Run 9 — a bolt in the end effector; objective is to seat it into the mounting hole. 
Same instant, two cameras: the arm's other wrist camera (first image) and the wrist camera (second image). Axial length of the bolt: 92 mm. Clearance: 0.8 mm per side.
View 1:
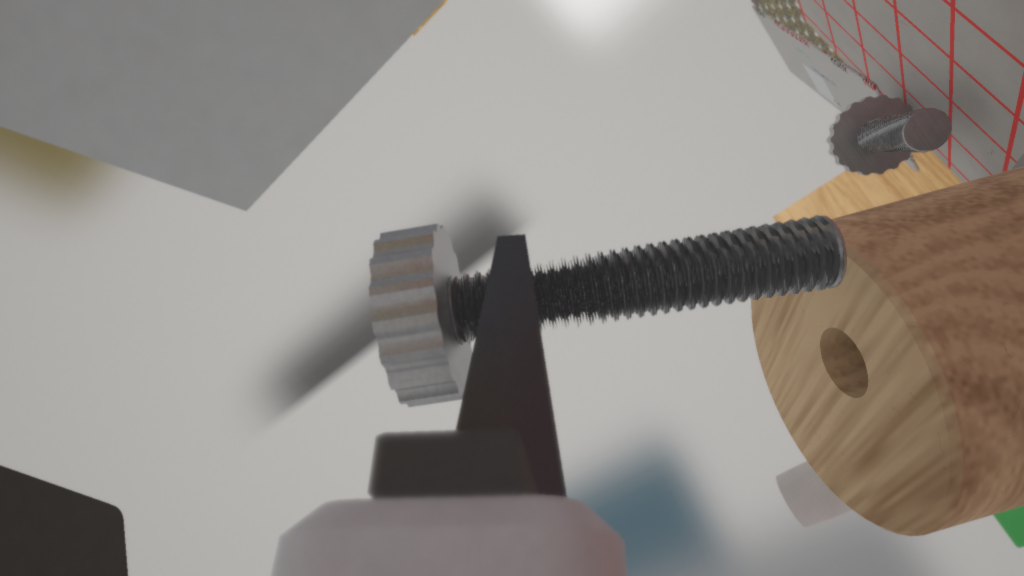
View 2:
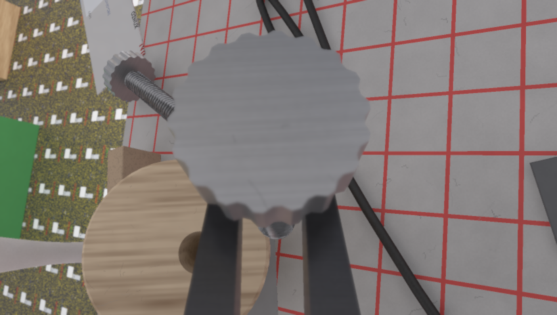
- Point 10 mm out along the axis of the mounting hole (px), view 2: (195, 252)
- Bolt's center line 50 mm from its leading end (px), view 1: (590, 288)
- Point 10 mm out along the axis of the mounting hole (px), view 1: (803, 373)
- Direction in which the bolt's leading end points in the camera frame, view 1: [0.99, -0.16, -0.07]
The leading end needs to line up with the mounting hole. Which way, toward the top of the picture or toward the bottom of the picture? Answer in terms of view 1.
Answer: Down
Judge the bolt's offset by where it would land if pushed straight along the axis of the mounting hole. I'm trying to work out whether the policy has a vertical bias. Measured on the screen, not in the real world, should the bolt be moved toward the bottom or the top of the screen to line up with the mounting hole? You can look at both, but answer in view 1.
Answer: Bottom
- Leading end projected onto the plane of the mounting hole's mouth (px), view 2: (275, 221)
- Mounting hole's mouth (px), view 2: (199, 252)
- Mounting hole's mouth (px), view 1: (842, 362)
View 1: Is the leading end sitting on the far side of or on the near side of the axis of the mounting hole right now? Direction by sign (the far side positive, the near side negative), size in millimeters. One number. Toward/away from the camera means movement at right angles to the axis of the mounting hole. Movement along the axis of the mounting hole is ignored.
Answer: -23.7
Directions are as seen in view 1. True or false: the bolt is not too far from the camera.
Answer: True
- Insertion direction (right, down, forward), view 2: [0.00, 0.22, 0.98]
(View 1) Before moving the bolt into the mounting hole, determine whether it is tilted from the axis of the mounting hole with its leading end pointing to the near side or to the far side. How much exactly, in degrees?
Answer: Near side, 4.7°
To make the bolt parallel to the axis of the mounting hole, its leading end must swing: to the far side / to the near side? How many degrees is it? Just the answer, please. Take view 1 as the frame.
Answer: Far side, 4.7°
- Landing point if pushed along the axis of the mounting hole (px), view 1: (861, 242)
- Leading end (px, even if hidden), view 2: (276, 220)
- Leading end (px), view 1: (828, 251)
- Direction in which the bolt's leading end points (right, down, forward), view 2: [0.02, 0.36, 0.93]
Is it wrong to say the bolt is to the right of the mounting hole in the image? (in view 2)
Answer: No
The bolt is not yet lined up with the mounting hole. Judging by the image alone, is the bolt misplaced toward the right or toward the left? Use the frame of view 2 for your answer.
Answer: Toward the right
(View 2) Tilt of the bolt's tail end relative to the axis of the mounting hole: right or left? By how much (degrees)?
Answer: Left, 1.3°
